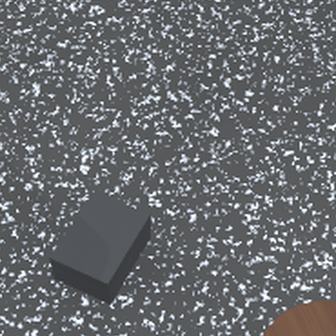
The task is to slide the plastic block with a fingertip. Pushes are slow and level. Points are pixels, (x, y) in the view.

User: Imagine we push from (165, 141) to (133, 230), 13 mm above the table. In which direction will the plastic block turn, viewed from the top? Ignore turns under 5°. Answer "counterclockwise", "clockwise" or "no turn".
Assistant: clockwise
